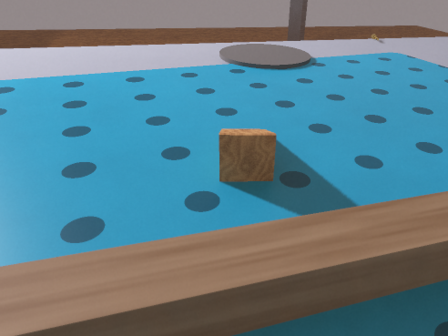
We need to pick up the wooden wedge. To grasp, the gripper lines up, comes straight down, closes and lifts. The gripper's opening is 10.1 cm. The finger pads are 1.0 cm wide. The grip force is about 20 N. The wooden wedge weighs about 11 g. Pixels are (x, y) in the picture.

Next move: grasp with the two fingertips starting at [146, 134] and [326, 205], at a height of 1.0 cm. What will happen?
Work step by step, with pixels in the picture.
Way in: clear.
The fingers overlap it by 1.4 cm from their tips.
They meet a corner or a slope.
That's too steep for friction to hold.
Answer: It slips out as the fingers close.
